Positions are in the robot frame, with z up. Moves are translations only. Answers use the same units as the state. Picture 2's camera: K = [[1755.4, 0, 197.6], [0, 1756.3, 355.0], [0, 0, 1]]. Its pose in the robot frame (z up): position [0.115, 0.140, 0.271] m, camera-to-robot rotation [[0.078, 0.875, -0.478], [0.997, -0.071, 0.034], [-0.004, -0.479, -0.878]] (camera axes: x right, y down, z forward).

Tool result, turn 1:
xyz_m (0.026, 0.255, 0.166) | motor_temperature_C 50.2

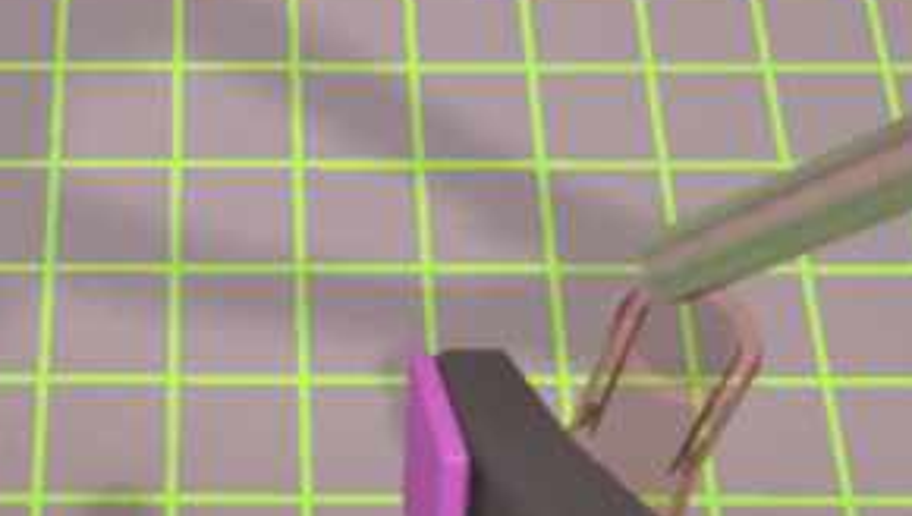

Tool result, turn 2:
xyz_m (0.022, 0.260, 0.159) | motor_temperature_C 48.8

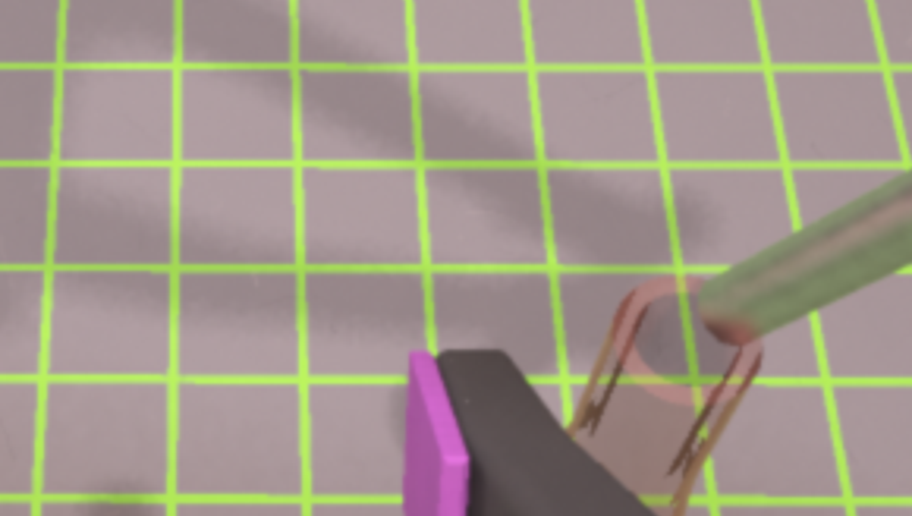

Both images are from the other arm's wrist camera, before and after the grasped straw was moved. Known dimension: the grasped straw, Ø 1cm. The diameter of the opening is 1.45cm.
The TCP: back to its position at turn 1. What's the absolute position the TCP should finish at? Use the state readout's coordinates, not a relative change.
(0.026, 0.255, 0.166)
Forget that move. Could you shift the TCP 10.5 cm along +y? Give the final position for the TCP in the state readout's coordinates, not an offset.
(0.022, 0.365, 0.159)
